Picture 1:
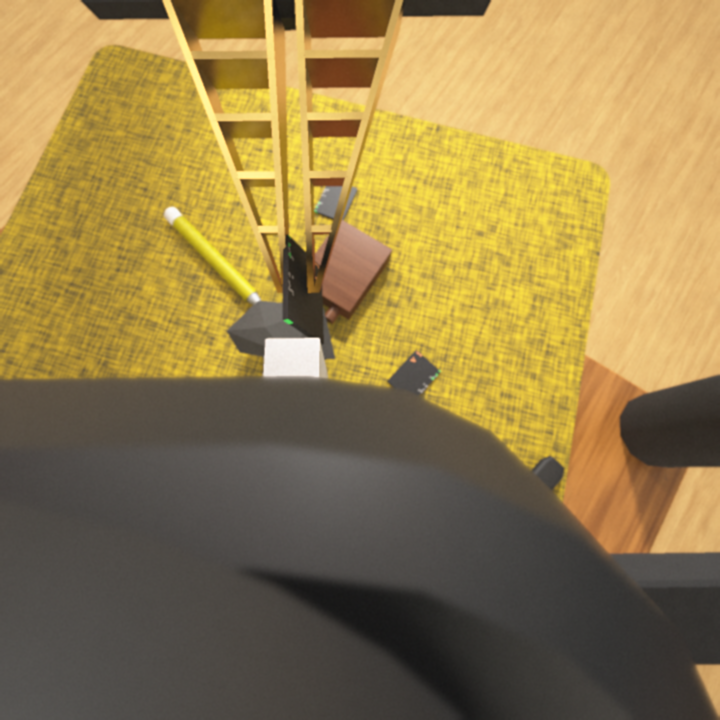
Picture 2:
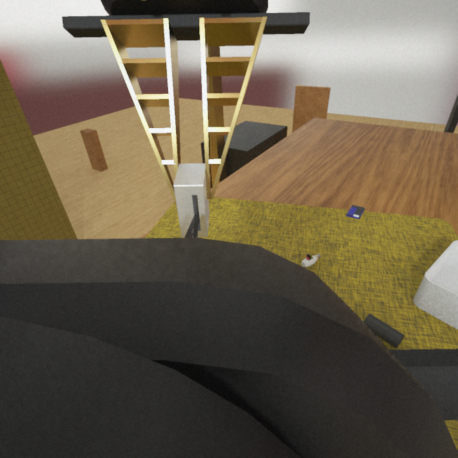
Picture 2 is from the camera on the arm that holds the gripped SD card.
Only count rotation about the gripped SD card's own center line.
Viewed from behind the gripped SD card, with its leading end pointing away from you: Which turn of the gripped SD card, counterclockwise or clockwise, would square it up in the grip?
Counterclockwise
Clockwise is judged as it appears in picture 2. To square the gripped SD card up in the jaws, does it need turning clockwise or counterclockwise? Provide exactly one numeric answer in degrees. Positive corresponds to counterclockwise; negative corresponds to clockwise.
23.6
